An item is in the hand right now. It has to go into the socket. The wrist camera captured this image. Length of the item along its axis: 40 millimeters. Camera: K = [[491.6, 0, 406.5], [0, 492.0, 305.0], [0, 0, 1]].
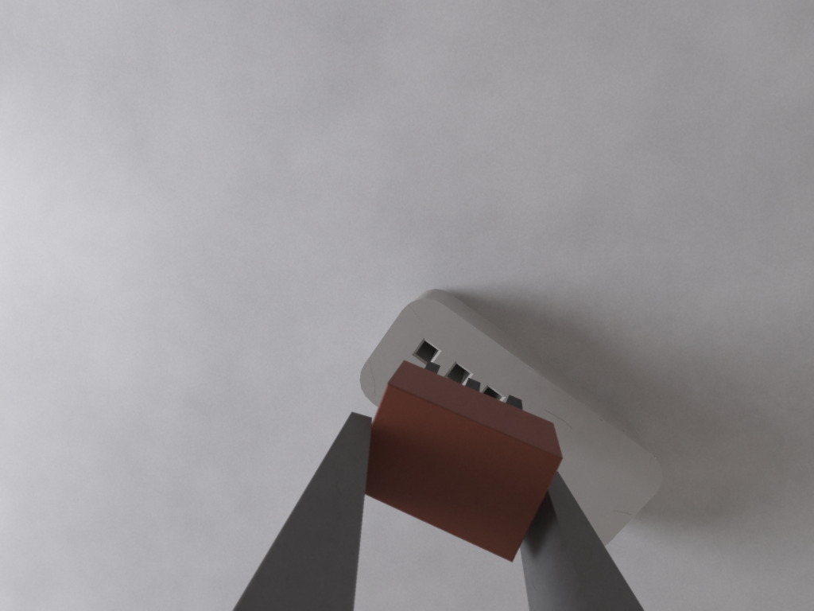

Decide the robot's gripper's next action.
Roll the item 14 degrees clockwise, as seen from its tail end. Shift the item 6 mm left and 2 mm to the far side. Then slide it straight in.
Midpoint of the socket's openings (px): (447,390)
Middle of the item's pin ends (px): (464,404)
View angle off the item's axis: 21 degrees
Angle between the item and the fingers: 23 degrees
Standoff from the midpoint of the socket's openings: 14 mm
